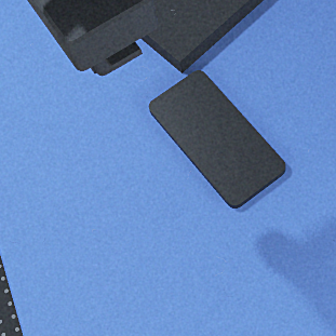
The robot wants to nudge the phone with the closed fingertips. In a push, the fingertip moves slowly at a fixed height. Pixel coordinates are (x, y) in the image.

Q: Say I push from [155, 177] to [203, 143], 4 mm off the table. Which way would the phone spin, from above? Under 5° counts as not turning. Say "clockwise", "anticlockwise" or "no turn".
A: no turn
